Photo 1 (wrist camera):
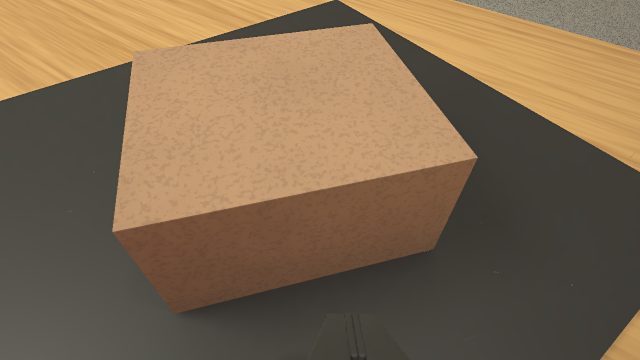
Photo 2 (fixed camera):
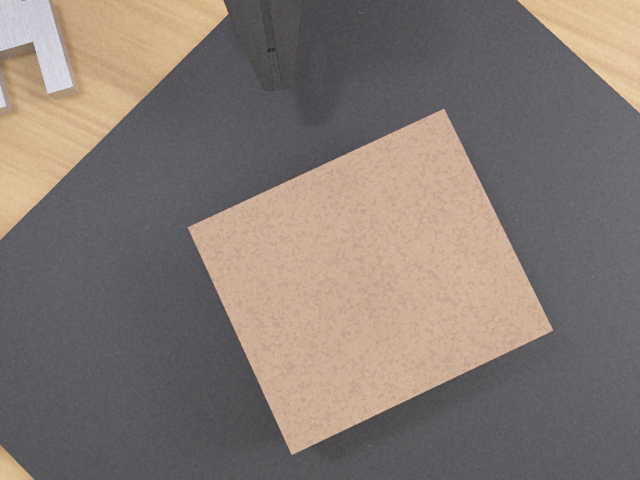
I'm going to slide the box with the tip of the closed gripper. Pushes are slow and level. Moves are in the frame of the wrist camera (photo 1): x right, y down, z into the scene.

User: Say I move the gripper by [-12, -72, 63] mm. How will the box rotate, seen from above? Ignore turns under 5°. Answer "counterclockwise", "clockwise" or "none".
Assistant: counterclockwise

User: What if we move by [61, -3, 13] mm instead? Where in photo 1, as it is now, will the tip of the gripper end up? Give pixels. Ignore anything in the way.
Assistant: [539, 294]
